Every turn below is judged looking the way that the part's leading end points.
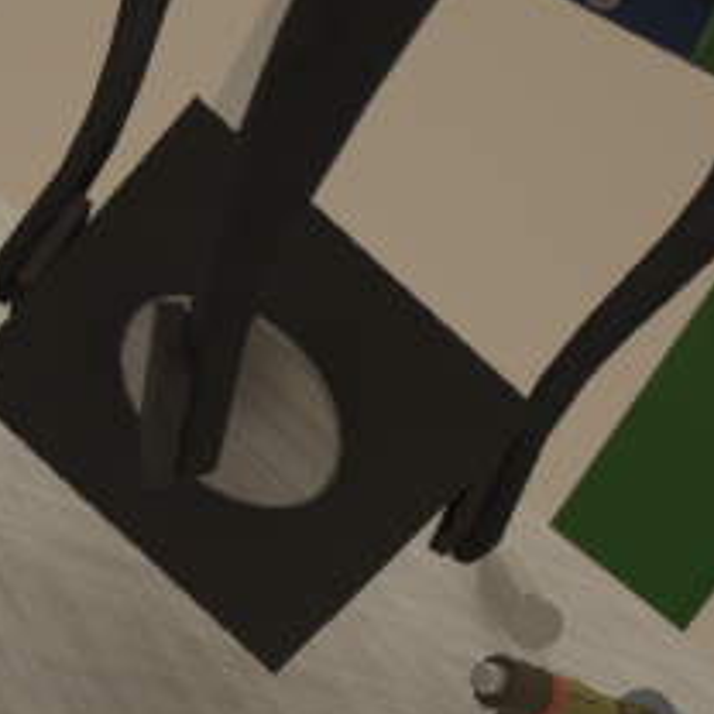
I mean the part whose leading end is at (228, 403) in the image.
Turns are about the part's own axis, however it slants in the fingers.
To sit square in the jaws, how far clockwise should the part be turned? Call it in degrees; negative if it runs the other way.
13
